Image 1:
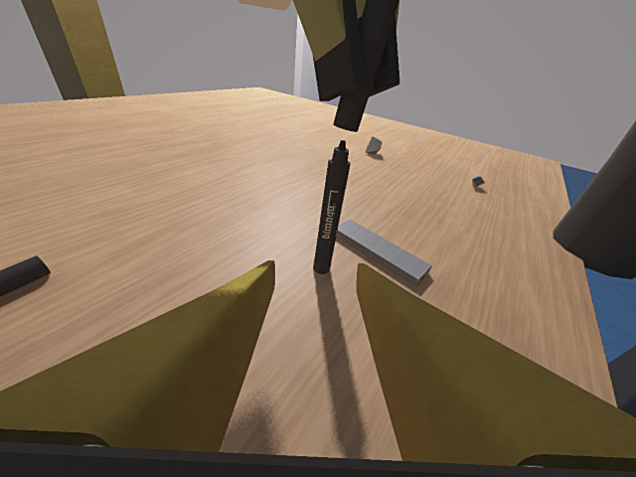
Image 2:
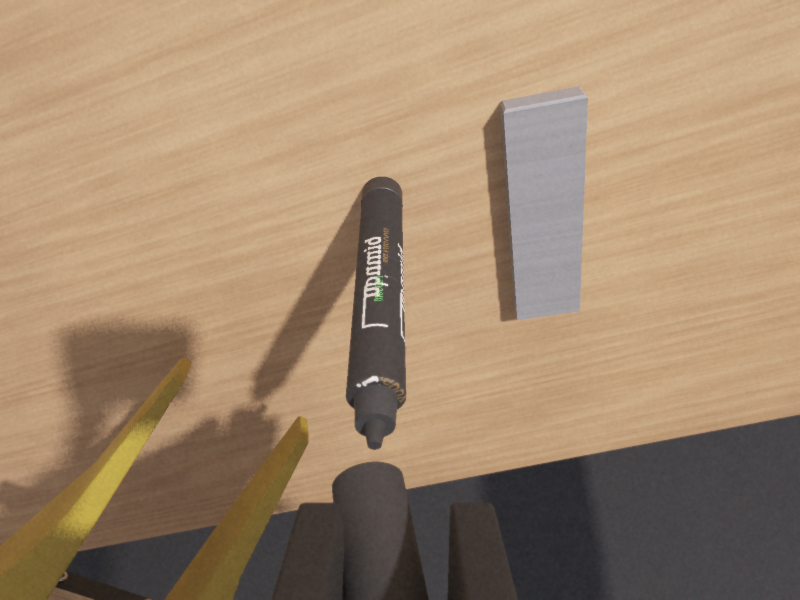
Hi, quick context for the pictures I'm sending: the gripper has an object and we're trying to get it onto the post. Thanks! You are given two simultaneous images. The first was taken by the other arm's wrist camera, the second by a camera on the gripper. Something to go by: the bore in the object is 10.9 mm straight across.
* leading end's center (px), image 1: (345, 128)
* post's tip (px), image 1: (343, 140)
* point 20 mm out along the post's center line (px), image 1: (349, 101)
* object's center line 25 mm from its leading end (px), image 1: (360, 75)
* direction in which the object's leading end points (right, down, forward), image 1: [-0.24, 0.83, 0.51]
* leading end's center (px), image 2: (367, 481)
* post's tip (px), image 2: (374, 445)
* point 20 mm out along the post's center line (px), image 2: (371, 542)
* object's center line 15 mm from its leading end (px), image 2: (379, 557)
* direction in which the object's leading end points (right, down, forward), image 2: [-0.18, -0.66, 0.73]
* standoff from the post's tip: 7 mm
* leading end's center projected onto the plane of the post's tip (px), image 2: (368, 449)
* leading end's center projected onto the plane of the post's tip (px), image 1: (343, 141)
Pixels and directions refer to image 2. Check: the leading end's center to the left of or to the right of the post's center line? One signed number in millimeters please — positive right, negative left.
-1
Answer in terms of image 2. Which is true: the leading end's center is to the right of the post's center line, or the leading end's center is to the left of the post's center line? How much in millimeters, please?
1 mm left
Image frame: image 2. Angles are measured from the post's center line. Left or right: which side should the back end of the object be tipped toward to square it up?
Left
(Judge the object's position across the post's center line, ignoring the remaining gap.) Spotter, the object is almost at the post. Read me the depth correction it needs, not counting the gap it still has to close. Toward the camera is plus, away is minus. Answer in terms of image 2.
+1 mm
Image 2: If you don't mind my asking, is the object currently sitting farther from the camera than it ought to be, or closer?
farther
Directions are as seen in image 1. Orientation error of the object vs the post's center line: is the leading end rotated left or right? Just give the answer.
left
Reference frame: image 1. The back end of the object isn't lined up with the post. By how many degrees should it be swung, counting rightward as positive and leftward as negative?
-7.2°
